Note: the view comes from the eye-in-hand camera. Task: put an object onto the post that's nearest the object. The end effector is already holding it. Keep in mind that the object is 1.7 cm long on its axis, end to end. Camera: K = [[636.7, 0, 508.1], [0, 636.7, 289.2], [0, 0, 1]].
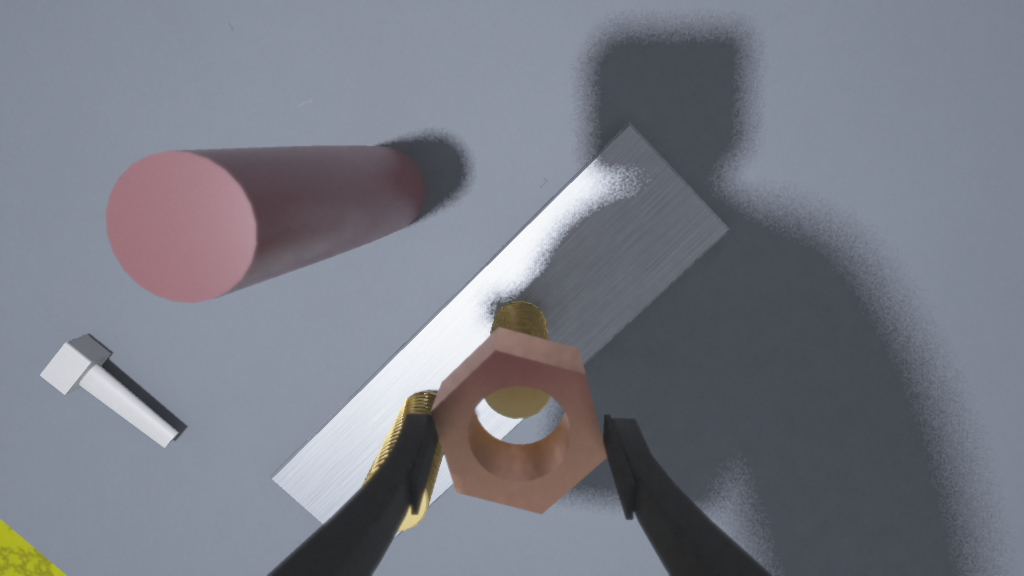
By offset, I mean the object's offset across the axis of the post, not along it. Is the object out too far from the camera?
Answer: No
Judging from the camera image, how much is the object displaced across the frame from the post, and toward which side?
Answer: 0.9 mm toward the right
